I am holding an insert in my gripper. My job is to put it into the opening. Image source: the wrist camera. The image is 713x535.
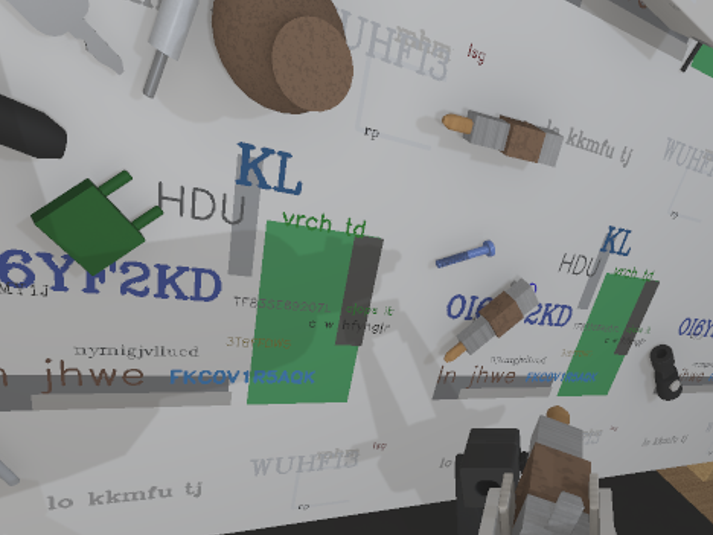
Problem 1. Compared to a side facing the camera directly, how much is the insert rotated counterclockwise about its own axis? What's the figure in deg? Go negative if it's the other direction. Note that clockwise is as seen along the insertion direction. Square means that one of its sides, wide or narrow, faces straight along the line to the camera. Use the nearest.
-17
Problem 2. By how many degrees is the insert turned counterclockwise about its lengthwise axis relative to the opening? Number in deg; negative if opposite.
-22
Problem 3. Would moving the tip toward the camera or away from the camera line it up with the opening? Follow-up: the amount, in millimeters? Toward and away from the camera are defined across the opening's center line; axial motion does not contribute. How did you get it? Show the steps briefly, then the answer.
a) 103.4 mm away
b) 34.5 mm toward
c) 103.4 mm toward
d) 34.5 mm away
Tip at (558, 409), opening at (487, 488)
Gap along the axis ≈ 0.5 mm
Pushed straight in, it lands at (558, 408)
Its miss has a component of 90.3 px toward the camera
Scale that way ≈ 2.62 px/mm
Offset = 90.3 / 2.62 = 34.5 mm
Final answer: d
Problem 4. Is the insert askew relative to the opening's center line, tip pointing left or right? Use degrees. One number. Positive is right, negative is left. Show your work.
Tip at (558, 409)
50 mm back along its center line: (552, 499)
If it were straight, that would be at (552, 499)
The difference has a component of 0.0 px left
At about 3.91 px/mm, that's 0.0 / 3.91 = 0.0 mm
Its back end leans asin(0.0 / 50) = 0° that way
Final answer: 0
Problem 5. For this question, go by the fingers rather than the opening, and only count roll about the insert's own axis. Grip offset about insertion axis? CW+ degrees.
+22°
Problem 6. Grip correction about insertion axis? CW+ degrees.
-22°
